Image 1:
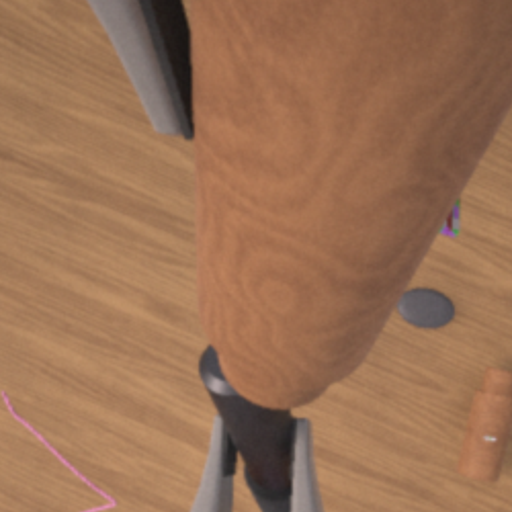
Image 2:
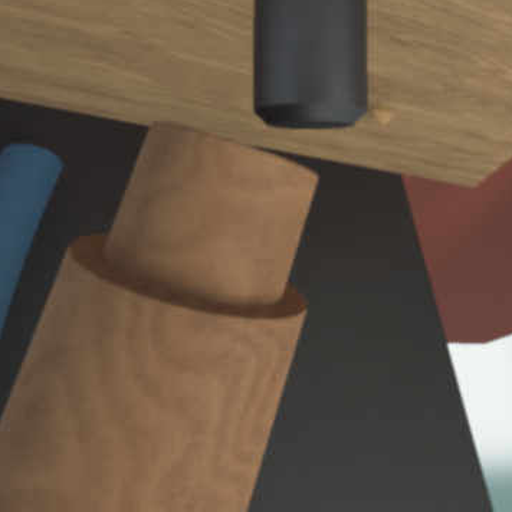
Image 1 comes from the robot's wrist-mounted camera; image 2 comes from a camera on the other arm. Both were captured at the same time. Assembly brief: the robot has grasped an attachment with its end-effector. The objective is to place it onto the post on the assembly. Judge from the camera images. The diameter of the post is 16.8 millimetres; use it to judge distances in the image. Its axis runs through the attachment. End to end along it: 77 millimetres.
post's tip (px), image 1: [235, 357]
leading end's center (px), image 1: [278, 355]
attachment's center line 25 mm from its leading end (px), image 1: [298, 281]
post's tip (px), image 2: [310, 125]
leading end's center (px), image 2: [238, 150]
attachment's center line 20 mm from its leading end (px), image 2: [191, 290]
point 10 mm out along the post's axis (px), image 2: [310, 193]
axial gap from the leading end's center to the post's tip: 4 mm
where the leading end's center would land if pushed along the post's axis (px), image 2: [238, 124]
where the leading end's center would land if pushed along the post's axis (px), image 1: [281, 366]
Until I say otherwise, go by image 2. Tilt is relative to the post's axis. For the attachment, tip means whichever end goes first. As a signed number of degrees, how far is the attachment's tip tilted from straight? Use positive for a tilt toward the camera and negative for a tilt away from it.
-5°
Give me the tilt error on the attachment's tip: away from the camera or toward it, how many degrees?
Away from the camera, 5°
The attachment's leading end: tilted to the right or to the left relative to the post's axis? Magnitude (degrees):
right, 18°
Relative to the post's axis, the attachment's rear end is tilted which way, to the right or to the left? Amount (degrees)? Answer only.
left, 18°
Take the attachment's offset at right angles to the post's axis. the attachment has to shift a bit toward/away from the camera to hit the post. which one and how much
away, 1 mm
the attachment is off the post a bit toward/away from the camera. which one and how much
toward, 1 mm
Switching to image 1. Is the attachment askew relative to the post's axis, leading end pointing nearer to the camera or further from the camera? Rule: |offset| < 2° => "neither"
further
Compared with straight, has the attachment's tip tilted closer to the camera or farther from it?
Farther from the camera.
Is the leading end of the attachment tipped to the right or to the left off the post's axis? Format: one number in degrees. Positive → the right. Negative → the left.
-13
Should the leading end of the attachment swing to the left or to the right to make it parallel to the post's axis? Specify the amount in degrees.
right, 13°
